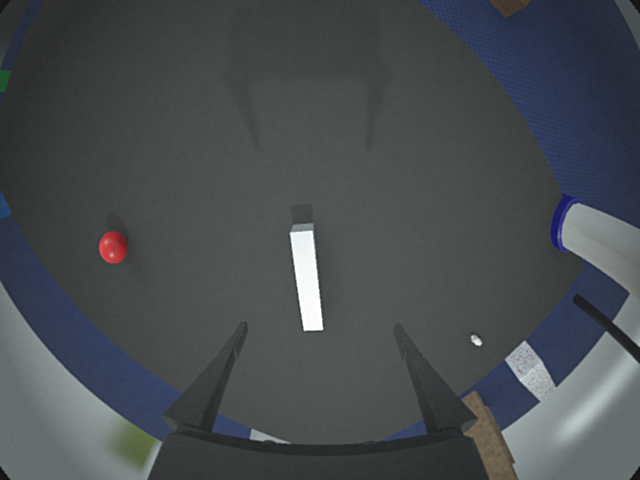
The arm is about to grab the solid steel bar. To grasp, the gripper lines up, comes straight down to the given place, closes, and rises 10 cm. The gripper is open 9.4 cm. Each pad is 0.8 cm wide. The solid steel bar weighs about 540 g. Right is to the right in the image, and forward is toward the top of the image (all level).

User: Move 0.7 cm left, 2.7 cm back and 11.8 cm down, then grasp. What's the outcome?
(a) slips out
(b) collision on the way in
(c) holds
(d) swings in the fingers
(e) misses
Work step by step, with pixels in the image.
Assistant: Open fingertips: [272, 276] and [357, 277]
Their height above the table: 1.3 cm
Way in: clear.
The fingers overlap it by 1.3 cm from their tips.
Width at the pads: 2.1 cm
Once gripped, the pads press on it head-on.
Weight: about 540 g
Center of mass: [308, 280], 0.4 cm horizontally from the middle of where it's gripped
The pads can hold that.
Answer: c

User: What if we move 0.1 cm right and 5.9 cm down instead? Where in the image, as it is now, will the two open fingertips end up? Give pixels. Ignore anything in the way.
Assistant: [267, 281] and [378, 282]

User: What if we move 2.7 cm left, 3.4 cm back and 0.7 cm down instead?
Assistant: [224, 351] and [348, 357]
